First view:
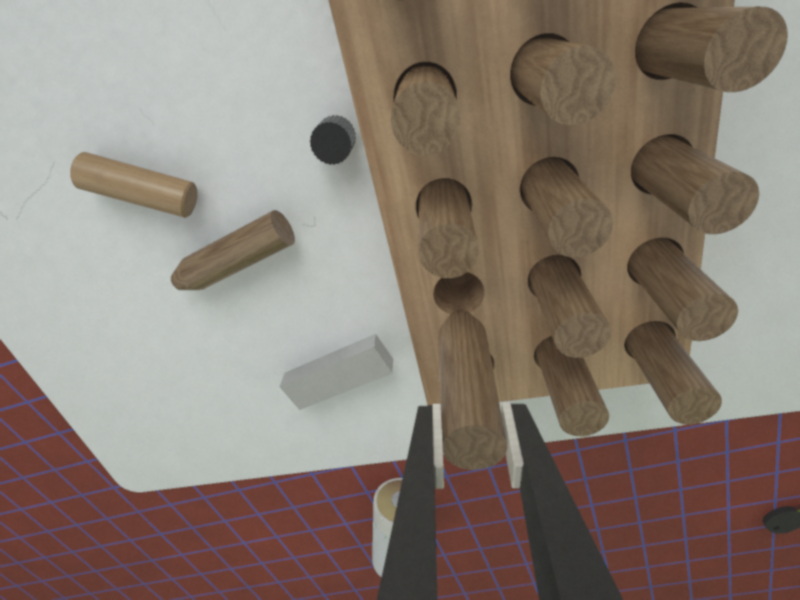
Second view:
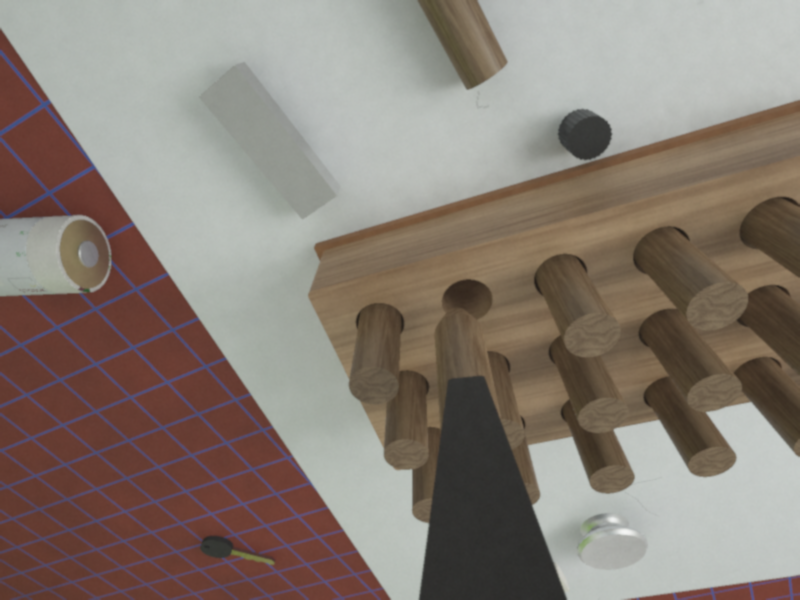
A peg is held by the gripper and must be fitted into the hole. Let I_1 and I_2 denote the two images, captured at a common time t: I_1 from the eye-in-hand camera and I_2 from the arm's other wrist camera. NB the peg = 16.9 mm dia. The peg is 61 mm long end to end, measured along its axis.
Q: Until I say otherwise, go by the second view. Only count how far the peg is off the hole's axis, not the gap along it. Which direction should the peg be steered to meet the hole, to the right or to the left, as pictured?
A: It should be steered to the right.
